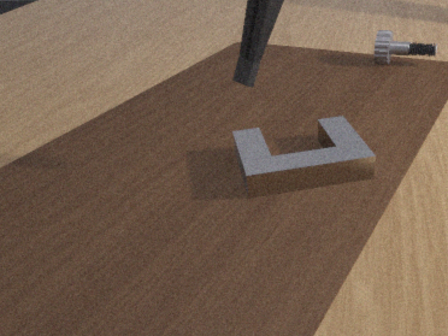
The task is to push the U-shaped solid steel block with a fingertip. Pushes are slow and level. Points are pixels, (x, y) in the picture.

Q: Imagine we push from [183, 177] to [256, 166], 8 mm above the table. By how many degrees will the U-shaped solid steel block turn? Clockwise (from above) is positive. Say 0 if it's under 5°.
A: 0
